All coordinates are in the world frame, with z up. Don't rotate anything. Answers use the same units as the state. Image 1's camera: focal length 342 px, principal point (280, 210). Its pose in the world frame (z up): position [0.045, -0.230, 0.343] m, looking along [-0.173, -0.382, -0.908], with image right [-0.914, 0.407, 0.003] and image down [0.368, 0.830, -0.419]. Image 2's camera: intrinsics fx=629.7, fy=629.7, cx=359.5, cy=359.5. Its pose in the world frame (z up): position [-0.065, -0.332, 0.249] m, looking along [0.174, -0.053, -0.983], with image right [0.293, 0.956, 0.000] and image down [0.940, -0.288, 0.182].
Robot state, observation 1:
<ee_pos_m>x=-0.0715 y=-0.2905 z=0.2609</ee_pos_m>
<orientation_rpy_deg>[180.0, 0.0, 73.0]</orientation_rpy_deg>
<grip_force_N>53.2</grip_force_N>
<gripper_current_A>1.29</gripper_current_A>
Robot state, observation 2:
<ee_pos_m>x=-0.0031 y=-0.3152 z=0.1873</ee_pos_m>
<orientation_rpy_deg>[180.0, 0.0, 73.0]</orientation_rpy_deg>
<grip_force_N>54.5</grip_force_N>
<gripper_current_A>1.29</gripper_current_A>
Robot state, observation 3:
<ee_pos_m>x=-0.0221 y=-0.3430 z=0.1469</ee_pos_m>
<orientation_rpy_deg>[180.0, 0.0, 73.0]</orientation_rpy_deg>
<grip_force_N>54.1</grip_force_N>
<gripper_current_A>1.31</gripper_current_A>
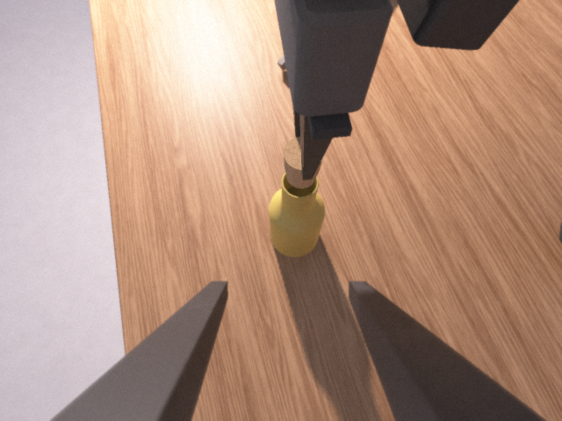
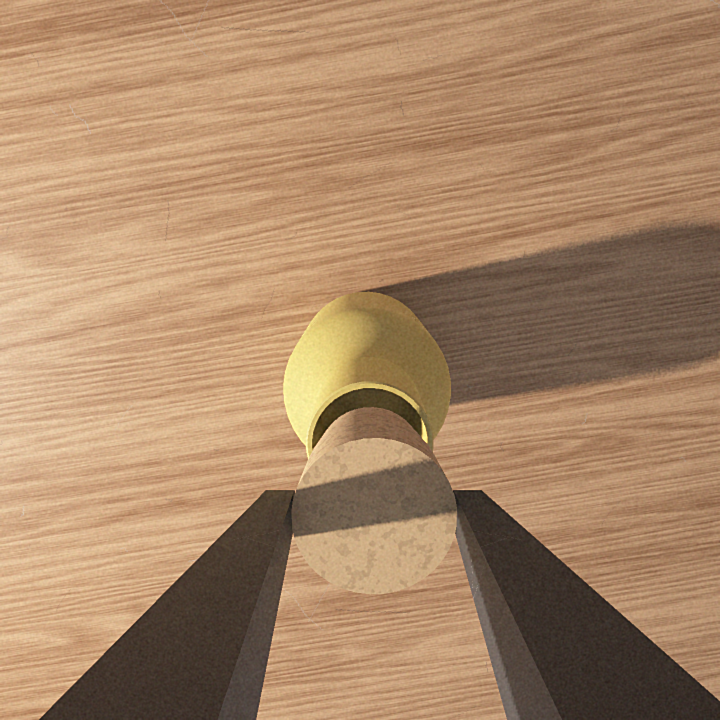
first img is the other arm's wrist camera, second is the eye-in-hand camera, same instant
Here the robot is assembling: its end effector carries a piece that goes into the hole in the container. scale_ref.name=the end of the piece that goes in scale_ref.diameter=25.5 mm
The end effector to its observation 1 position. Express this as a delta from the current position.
x=-0.0494 y=0.0525 z=0.1140

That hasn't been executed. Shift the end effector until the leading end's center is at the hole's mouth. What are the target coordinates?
x=-0.0220 y=-0.3430 z=0.1377

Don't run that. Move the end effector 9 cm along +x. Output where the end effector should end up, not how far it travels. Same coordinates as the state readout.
x=0.0679 y=-0.3430 z=0.1469
